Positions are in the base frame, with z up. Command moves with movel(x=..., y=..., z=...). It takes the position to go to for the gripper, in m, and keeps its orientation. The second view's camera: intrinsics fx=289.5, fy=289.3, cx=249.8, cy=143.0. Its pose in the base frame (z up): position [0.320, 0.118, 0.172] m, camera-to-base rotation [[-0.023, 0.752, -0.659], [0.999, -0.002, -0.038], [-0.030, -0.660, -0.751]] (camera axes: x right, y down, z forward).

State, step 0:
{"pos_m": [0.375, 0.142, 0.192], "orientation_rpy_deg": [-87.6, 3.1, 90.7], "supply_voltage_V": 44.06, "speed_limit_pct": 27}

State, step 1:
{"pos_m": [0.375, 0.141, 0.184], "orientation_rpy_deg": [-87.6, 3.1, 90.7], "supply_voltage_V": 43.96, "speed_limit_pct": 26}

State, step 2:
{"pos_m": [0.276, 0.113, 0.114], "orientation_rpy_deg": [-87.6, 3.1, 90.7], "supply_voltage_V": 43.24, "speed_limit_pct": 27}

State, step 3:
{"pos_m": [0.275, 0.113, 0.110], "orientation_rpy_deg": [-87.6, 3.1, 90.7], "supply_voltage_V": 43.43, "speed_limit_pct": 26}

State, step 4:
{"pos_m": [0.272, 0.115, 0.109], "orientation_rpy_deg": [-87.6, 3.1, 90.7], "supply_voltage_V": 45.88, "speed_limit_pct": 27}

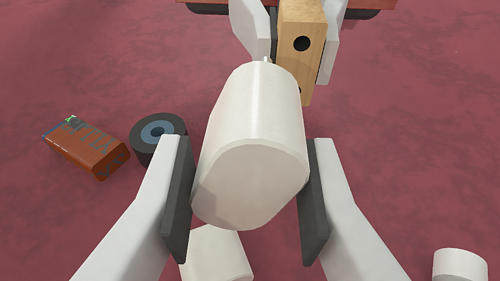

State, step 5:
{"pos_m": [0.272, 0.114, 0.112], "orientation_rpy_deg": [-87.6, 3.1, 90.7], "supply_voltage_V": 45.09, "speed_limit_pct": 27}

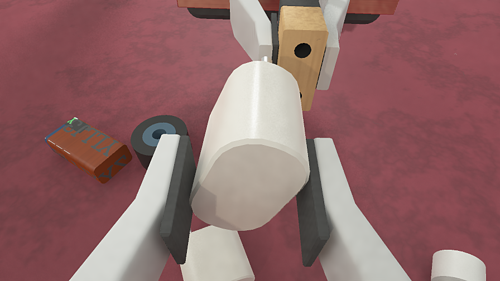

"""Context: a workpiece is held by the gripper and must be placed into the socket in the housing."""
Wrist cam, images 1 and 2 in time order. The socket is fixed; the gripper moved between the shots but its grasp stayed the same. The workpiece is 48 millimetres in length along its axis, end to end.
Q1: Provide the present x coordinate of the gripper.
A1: 0.272
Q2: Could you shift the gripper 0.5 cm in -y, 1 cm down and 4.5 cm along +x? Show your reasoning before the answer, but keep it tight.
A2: Now at [0.272, 0.114, 0.112]
Move by [0.045, -0.005, -0.010]
x: 0.272 + 0.045 = 0.317
y: 0.114 - 0.005 = 0.109
z: 0.112 - 0.010 = 0.102
Answer: movel(x=0.317, y=0.109, z=0.102)
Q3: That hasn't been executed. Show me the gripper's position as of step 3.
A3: [0.275, 0.113, 0.110]
